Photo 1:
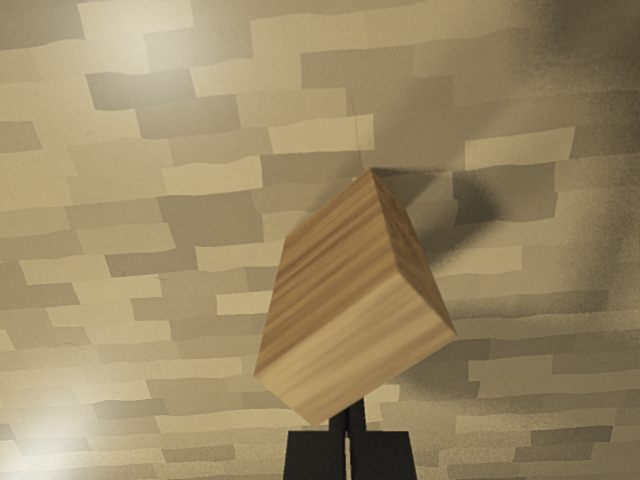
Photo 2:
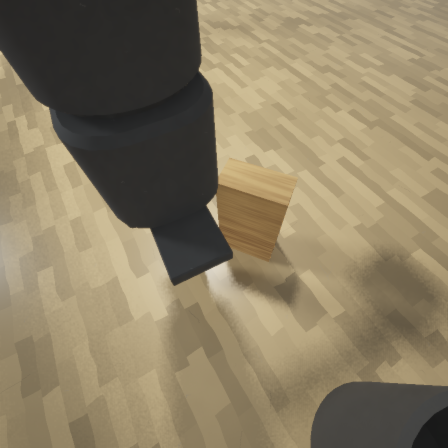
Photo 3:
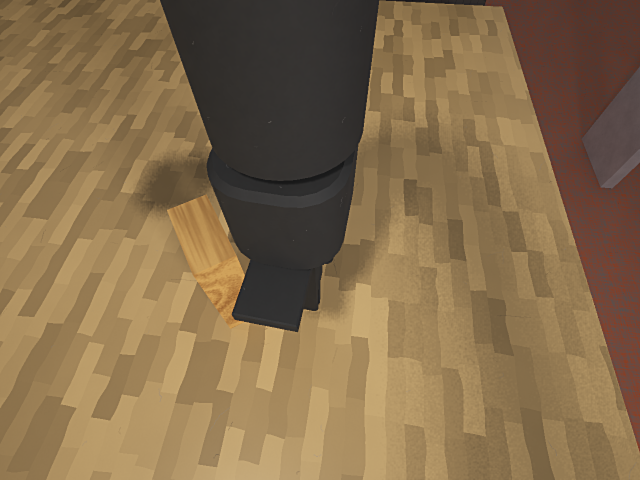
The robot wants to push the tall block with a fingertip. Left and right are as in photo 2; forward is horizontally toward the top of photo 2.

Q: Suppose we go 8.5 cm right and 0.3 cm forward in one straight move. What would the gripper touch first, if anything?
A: The tall block
